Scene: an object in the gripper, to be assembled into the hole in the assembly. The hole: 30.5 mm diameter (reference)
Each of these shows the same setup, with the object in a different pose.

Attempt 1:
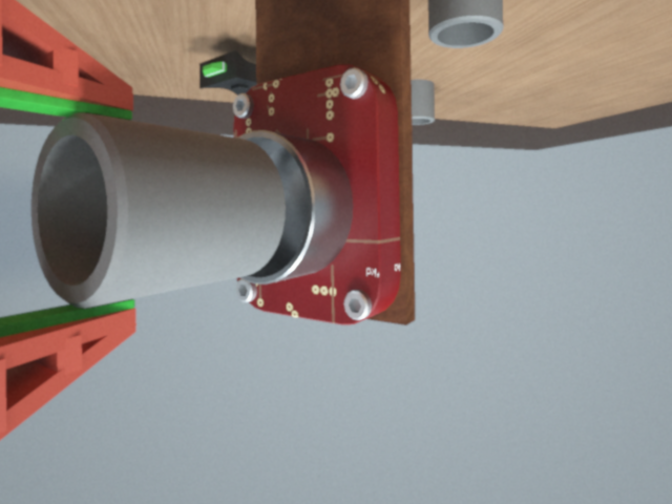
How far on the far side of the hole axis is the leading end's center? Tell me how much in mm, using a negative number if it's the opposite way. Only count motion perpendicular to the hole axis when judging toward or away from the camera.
0.0
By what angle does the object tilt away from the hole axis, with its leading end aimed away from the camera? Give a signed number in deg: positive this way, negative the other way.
0
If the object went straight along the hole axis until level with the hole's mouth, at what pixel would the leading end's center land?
(254, 207)

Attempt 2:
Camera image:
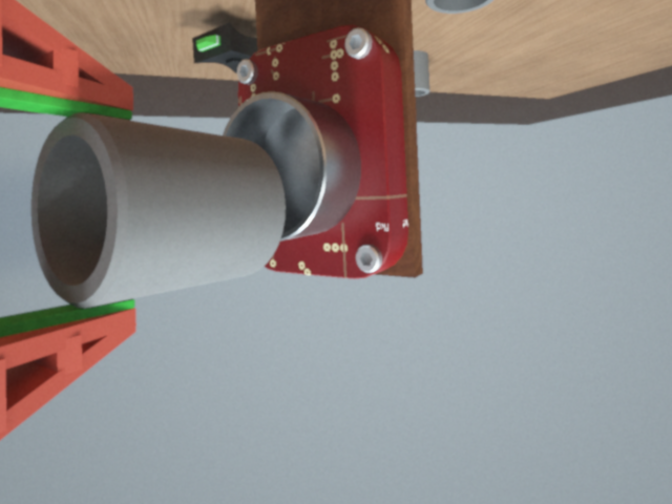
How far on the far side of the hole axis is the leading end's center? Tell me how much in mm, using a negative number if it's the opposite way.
0.2
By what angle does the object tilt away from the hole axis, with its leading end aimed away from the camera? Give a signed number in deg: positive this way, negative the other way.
-1
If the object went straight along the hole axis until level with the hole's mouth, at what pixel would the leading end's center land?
(267, 204)

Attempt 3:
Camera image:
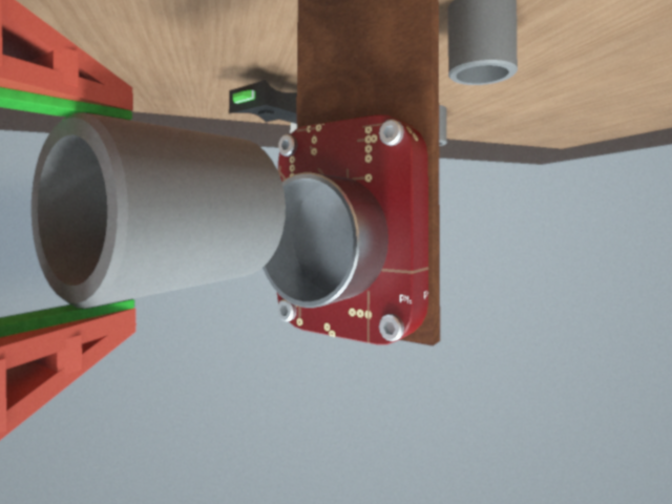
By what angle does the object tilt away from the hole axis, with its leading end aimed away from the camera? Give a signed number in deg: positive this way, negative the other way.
1
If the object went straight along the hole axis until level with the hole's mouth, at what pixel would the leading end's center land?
(302, 209)

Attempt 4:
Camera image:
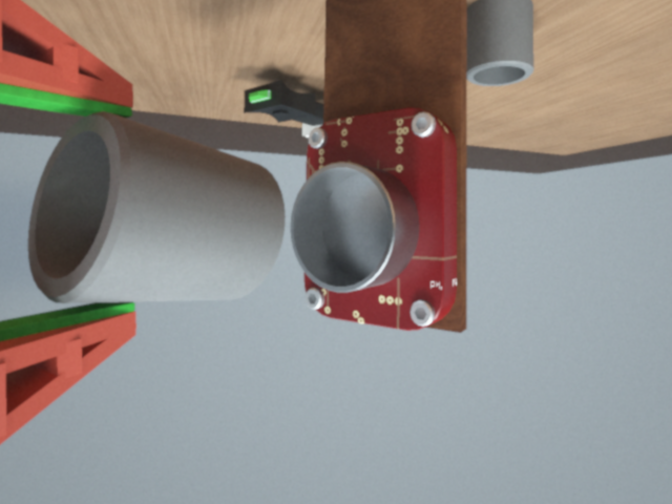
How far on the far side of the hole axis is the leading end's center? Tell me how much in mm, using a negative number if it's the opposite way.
5.7
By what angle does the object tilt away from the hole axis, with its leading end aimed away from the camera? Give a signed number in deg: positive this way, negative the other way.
0
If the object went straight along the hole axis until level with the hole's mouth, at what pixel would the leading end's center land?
(320, 228)

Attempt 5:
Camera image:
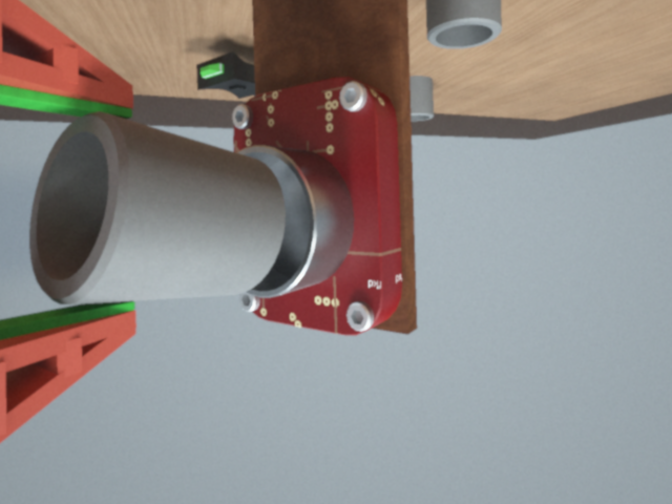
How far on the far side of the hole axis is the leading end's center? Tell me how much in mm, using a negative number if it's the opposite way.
-0.4
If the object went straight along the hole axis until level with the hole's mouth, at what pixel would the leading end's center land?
(257, 222)

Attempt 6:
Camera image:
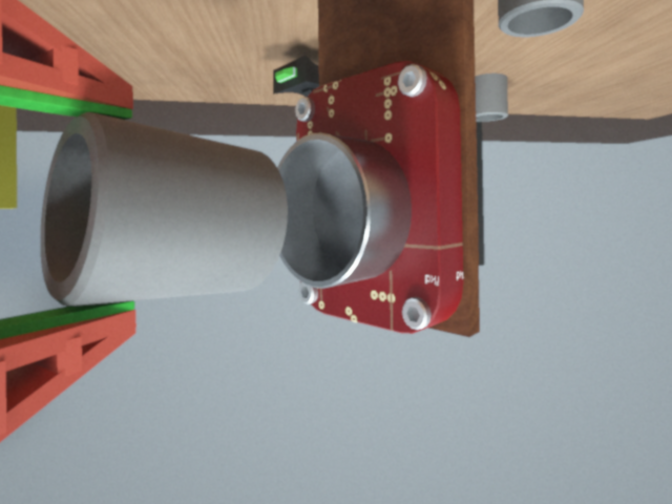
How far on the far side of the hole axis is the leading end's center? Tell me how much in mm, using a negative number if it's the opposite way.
6.1
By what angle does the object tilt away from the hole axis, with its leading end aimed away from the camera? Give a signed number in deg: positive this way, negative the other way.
3
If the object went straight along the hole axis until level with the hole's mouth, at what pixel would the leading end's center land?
(295, 217)

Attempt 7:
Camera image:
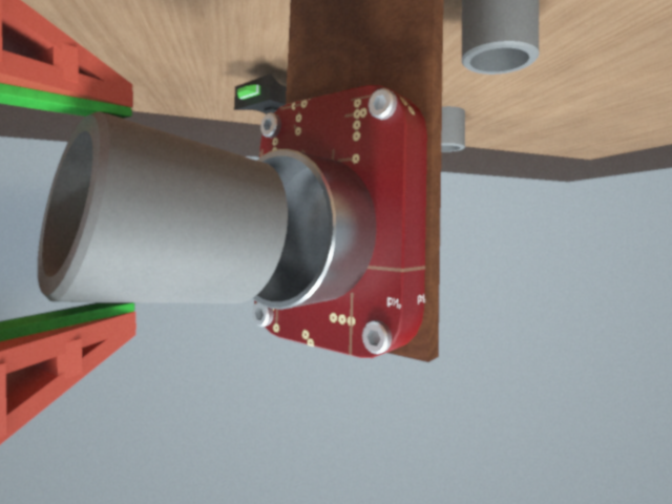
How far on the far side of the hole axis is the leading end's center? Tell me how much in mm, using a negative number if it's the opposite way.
2.0
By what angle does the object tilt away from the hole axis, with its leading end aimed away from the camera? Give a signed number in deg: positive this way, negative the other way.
-6
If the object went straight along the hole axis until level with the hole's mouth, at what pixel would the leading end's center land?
(268, 230)
